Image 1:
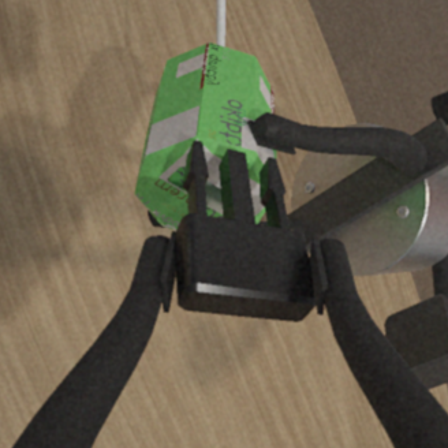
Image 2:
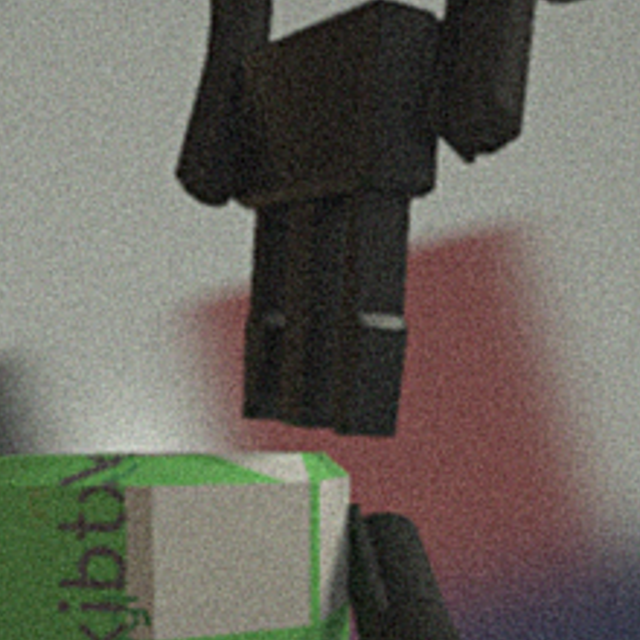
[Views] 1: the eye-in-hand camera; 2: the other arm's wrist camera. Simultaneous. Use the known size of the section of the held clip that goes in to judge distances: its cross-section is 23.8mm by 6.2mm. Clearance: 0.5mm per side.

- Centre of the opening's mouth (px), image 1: (210, 194)
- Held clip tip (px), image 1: (231, 158)
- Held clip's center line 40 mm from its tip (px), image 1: (249, 299)
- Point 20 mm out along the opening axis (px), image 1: (206, 254)
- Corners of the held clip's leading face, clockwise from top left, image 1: (193, 139), (277, 158), (266, 175), (185, 158)
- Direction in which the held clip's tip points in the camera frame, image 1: [-0.16, -0.80, 0.58]
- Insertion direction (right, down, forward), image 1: [-0.06, -0.80, 0.60]
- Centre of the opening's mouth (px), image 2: (165, 453)
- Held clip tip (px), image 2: (313, 427)
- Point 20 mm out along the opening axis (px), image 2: (164, 248)
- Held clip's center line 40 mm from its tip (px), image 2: (336, 49)
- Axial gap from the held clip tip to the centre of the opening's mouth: 2.5 mm
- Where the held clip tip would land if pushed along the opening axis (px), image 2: (313, 451)
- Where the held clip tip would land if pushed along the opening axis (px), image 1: (232, 151)
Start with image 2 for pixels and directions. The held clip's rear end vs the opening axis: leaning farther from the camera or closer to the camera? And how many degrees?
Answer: Closer, 4°
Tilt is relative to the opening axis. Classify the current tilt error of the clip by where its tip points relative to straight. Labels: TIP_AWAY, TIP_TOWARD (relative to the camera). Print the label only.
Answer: TIP_AWAY
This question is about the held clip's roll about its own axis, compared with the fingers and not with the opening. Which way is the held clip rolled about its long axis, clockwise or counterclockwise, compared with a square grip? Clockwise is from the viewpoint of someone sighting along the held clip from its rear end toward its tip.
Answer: Clockwise
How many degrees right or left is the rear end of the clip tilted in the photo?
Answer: 4° right.
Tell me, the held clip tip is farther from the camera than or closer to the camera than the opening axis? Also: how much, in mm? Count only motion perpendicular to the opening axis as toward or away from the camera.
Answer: Farther, 7.8 mm
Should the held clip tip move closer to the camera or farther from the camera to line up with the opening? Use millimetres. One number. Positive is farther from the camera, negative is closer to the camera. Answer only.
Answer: -7.8
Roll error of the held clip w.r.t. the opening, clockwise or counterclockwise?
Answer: Counterclockwise
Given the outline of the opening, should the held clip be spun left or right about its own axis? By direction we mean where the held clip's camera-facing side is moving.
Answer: Left
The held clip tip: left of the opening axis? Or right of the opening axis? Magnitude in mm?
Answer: Right, 14.9 mm
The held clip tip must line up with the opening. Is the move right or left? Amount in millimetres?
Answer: Left, 14.9 mm
